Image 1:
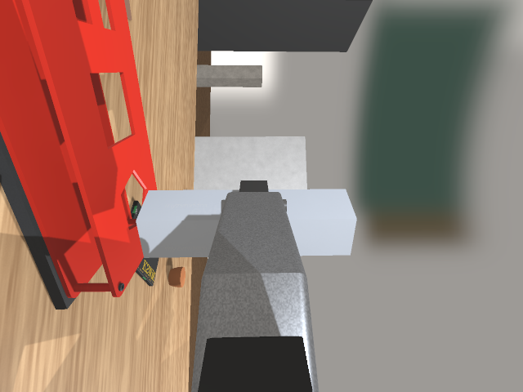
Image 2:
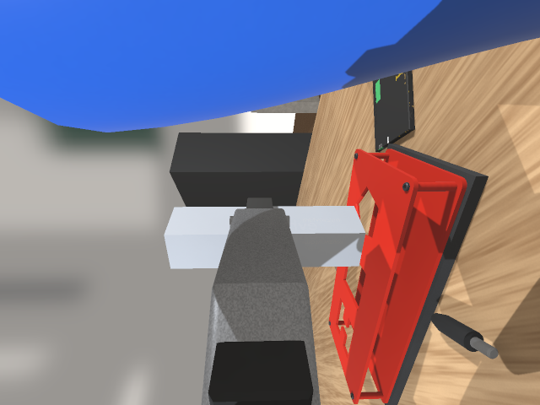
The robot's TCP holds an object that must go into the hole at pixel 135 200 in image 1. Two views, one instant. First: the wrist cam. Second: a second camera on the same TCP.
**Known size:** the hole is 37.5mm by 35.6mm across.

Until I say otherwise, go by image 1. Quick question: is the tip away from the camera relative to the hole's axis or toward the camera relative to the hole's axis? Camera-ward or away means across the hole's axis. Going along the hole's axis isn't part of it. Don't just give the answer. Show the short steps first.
Image 1: tip at (150, 224), hole at (135, 200)
Image 2: tip at (352, 236), hole at (365, 214)
Let g be the gap along the axis, d the offset away from image 1's camera, and s the offset downward in image 1
s ≈ 14.4 mm
In image 1 it looks 7.5 mm out along the axis: 0.92 g + 0.4 d - 0.02 s = 7.5
In image 2 it looks 13.8 mm across the axis (down is positive): -0.81 d - 0.59 s = 13.8
Solving: g = 20.4 mm, d = -27.5 mm
So: Toward

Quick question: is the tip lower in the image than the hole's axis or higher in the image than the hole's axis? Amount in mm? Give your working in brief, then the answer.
Tip at (150, 224), hole at (135, 200)
Gap along the axis ≈ 20.3 mm
Pushed straight in, it lands at (114, 224)
Its miss has a component of 23.3 px down in the image
Scale that way ≈ 1.62 px/mm
Offset = 23.3 / 1.62 = 14.4 mm
So: 14.4 mm lower
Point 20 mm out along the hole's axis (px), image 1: (166, 200)
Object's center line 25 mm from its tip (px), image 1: (194, 223)
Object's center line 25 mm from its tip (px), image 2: (313, 236)
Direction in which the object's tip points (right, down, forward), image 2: [1.00, -0.01, 0.03]
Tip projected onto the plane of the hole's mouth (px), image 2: (384, 235)

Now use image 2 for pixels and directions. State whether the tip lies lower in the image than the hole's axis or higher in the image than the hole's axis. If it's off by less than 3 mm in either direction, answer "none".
Lower

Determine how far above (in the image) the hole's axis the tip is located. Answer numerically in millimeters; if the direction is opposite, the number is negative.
-14.9
